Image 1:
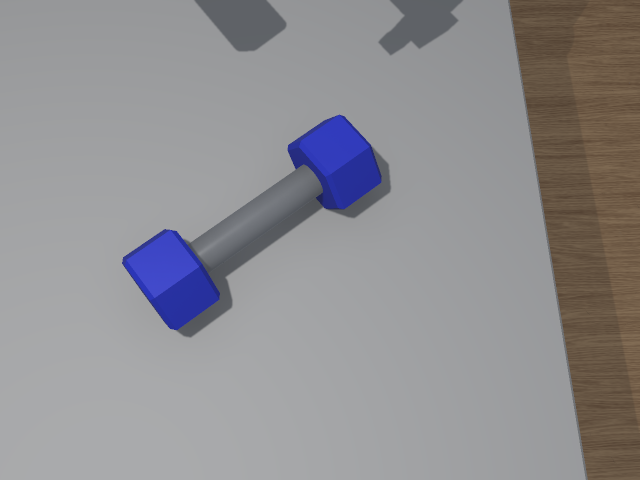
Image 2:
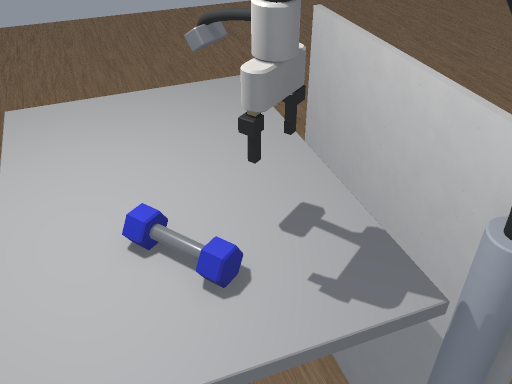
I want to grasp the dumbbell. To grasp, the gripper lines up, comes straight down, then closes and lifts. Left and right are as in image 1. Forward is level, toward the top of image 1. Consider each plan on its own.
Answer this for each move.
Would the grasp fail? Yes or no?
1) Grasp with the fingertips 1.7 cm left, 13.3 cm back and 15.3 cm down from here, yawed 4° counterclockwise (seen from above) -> No
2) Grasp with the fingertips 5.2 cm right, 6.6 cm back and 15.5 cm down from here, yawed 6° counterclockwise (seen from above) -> Yes
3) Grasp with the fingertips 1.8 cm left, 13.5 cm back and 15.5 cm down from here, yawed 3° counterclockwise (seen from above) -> No
